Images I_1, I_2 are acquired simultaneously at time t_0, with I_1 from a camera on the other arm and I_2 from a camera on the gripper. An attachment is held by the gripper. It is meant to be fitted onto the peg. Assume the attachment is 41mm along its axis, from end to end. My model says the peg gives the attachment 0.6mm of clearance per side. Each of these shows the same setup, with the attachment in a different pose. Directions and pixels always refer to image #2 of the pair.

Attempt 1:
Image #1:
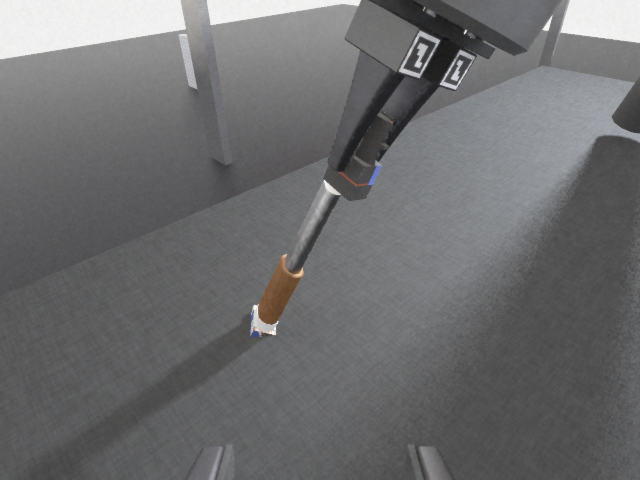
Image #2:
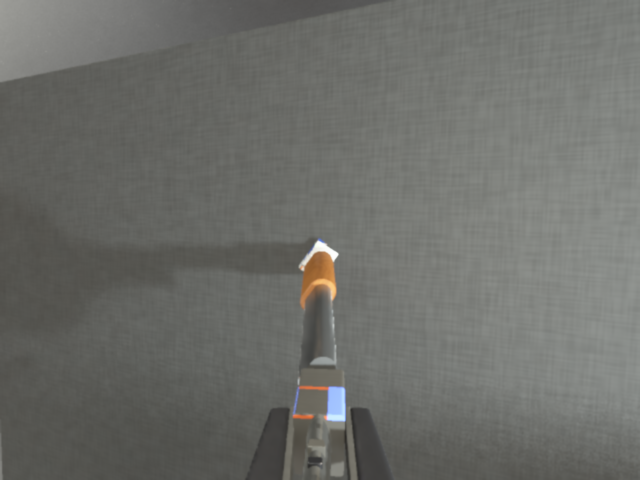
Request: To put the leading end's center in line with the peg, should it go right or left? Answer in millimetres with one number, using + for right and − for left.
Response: -1.7

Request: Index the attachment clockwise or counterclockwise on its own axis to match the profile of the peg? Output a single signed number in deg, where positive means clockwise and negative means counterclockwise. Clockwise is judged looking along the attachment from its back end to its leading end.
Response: 35

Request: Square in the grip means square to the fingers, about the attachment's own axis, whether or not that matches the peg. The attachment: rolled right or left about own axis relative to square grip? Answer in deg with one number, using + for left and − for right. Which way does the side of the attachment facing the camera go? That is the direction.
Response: 0

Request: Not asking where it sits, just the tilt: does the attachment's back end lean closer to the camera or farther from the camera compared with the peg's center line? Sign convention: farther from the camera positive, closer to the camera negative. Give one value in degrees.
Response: -3

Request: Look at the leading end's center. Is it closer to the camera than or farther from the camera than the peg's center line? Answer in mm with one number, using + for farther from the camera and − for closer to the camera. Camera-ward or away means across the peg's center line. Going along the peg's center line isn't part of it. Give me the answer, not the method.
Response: 5.8
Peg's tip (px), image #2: [317, 375]
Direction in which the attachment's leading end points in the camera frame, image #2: [0.06, -0.26, 0.96]
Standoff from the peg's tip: 2.6 mm

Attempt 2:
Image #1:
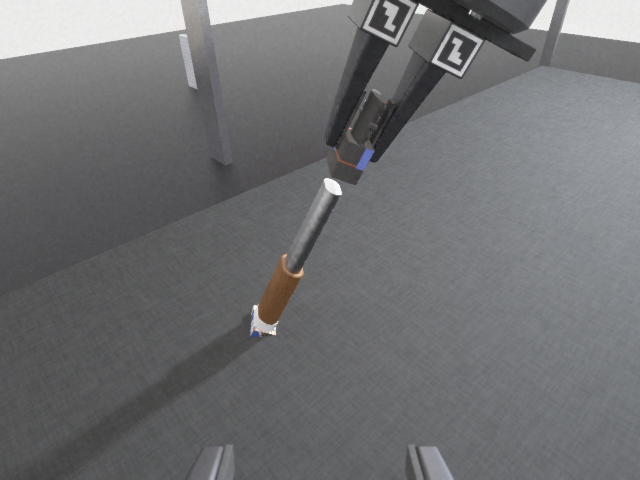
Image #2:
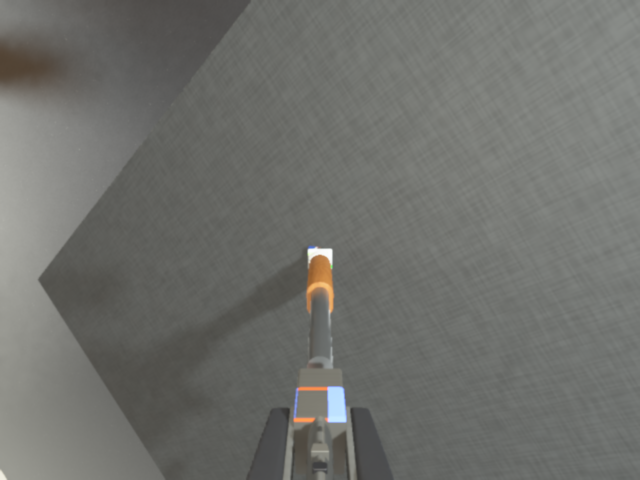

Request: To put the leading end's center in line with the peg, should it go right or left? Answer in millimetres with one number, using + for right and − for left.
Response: 0.0

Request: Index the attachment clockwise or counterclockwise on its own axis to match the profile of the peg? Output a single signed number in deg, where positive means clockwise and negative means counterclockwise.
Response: 0

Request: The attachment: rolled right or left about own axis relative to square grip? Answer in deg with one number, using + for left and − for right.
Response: 0

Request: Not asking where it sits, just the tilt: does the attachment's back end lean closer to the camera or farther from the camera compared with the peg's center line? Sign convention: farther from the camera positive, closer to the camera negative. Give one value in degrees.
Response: 0

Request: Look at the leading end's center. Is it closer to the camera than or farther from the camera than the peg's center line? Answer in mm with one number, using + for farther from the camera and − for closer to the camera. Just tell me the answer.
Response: 0.0
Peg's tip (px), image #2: [319, 375]
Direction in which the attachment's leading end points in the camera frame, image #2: [0.00, -0.31, 0.95]
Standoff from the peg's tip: 9.1 mm
